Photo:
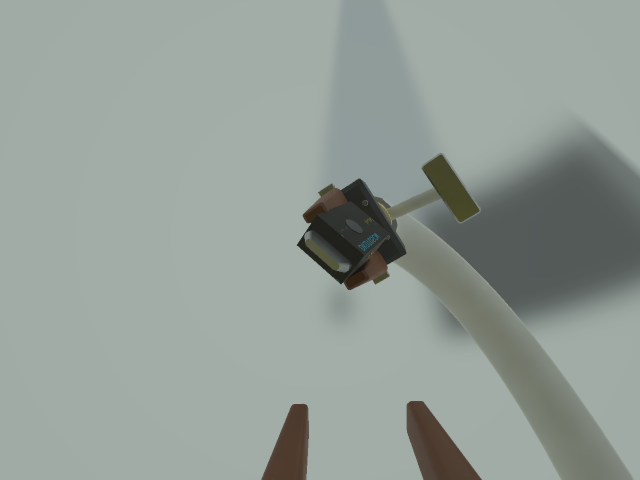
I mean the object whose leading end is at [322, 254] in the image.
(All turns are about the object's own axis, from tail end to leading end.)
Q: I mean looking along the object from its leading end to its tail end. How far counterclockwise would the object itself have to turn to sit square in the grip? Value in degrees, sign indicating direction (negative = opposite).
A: -19.8

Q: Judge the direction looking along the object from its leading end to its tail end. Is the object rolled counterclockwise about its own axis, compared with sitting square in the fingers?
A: Yes
